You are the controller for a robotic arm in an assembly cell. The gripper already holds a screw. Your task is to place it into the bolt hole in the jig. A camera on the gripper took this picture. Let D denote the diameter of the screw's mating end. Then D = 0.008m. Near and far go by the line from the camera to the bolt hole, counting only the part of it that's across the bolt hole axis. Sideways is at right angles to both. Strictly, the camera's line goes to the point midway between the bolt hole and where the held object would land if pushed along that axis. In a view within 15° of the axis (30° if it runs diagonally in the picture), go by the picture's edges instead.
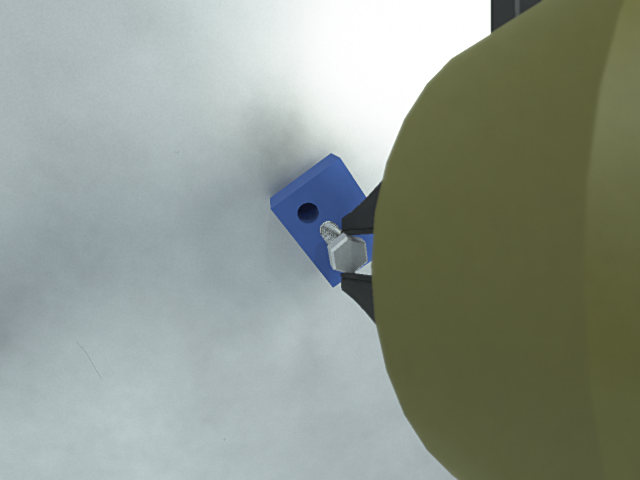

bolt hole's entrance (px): [308, 213]
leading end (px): [328, 229]
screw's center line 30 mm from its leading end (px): [347, 253]
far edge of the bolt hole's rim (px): [313, 222]
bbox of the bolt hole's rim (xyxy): [297, 202, 318, 223]
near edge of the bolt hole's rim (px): [303, 203]
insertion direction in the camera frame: [-0.15, -0.32, 0.93]
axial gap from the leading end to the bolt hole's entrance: 6.7 mm
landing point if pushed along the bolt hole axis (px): [325, 225]

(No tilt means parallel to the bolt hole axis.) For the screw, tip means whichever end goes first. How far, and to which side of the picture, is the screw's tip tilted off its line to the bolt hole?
3.2° to the left

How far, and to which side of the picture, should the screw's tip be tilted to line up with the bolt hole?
3.2° to the right

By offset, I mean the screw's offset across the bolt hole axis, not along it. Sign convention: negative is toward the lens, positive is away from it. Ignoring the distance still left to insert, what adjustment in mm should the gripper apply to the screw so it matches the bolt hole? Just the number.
-8.7

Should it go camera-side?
Yes.
